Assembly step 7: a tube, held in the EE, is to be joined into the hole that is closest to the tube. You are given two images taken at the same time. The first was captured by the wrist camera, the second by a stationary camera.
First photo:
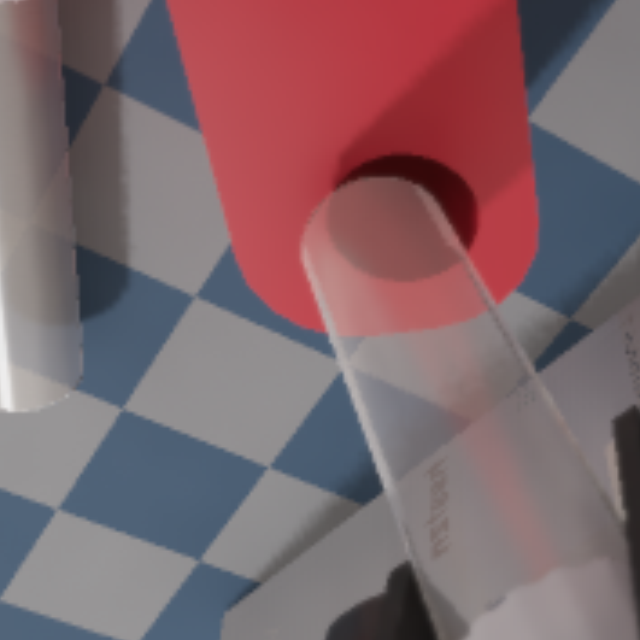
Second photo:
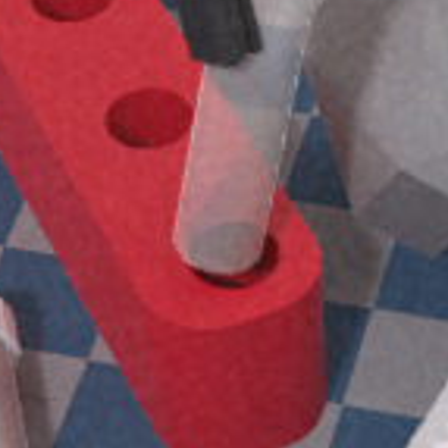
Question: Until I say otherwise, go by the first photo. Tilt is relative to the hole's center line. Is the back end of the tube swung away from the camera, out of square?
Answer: No

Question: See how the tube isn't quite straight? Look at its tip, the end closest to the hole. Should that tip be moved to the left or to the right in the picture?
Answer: Right

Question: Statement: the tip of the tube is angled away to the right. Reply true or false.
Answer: false

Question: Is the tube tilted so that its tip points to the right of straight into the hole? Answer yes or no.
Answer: no

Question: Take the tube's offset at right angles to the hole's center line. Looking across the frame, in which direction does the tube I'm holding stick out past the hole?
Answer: To the left.

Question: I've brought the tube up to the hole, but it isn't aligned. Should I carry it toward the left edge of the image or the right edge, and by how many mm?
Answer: The right edge, 2.9 mm

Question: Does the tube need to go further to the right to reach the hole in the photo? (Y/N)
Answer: Y
